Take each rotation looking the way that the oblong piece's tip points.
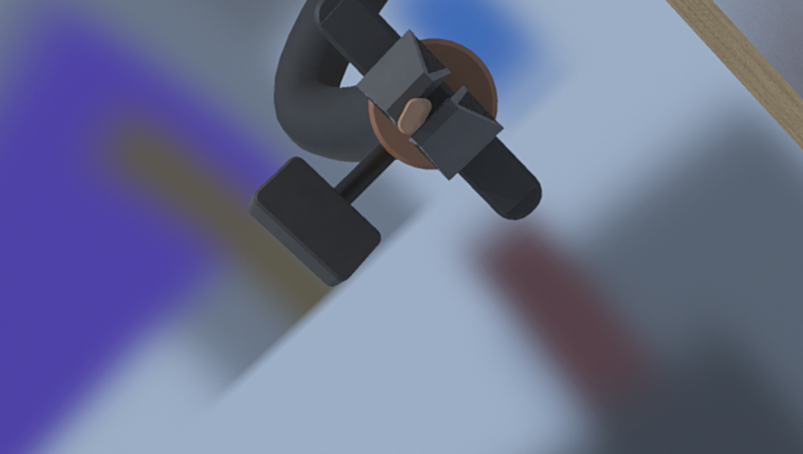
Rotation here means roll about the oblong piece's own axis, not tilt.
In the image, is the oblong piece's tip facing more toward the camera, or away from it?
Toward
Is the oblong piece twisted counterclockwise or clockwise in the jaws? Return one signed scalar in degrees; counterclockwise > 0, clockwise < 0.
-17.1
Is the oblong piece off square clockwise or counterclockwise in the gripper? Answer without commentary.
Clockwise
